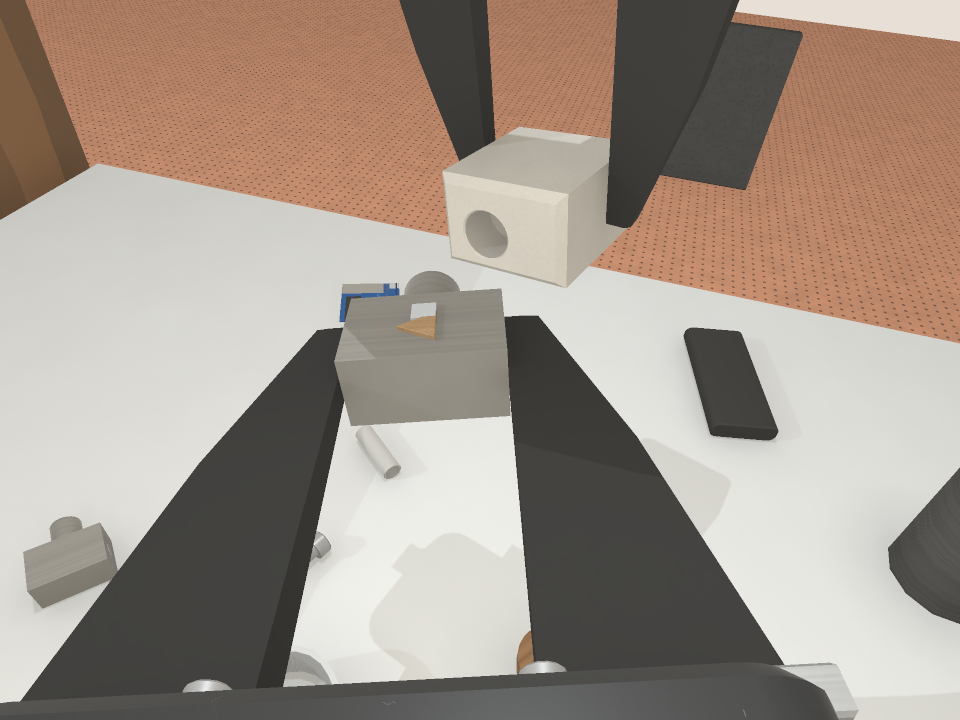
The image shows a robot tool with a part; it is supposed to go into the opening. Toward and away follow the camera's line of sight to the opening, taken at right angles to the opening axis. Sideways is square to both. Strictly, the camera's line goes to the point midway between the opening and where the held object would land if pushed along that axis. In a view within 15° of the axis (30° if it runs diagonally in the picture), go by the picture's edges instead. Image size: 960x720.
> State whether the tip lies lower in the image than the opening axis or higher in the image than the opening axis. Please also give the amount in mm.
lower, 3.9 mm

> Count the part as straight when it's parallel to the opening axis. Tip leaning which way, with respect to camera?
Away from the camera.

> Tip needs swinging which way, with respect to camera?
Toward the camera.

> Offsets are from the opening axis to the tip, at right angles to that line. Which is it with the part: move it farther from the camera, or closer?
Move it farther from the camera, 1.5 mm.

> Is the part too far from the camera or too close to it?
Too close to the camera, by 1.5 mm.

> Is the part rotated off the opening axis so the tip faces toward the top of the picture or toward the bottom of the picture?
up

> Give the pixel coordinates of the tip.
(432, 294)

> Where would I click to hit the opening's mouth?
(485, 235)

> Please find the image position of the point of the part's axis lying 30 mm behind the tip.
(427, 368)

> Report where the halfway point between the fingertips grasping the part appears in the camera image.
(428, 329)

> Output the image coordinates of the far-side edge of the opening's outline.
(470, 246)

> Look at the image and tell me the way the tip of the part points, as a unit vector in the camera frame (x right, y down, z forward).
[-0.02, -0.61, 0.80]

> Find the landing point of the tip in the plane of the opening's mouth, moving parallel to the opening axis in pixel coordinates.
(496, 244)

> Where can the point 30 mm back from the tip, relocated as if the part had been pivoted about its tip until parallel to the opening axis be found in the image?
(349, 358)
